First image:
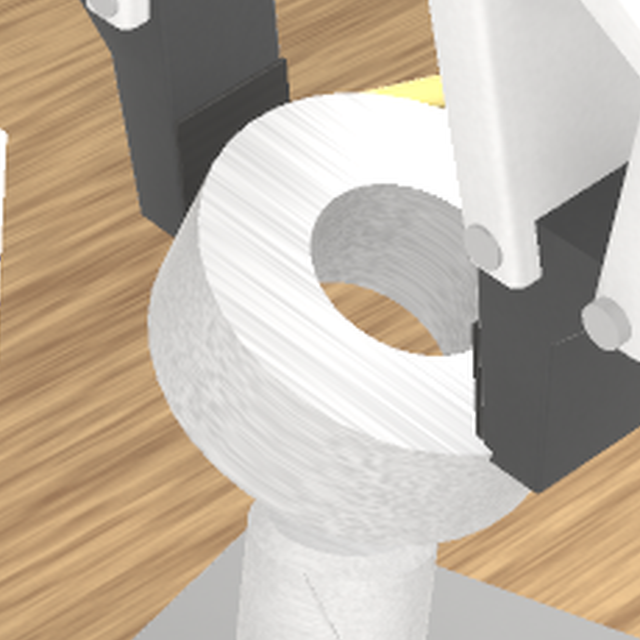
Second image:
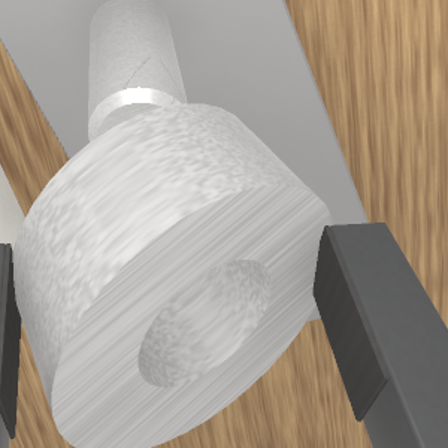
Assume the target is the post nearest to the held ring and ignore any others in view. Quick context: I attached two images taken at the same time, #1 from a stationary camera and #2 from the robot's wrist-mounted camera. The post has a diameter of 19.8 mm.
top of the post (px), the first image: [344, 512]
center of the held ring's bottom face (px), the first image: [353, 365]
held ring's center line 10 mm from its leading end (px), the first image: [388, 307]
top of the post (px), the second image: [140, 138]
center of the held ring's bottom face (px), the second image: [144, 222]
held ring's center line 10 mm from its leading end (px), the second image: [180, 280]
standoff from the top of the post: 18 mm
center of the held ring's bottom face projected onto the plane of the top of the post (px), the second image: [136, 140]
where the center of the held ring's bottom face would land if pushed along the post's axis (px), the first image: [337, 510]
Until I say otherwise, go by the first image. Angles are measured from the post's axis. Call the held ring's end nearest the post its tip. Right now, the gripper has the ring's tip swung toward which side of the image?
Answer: Left
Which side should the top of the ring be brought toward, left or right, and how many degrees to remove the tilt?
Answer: Left, 16°
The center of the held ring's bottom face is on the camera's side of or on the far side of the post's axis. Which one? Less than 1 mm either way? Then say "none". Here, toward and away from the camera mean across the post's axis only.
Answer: none
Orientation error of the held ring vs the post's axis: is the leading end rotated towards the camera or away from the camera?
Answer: away
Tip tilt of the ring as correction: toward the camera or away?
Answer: As correction, the tip should be tilted 20° toward the camera.
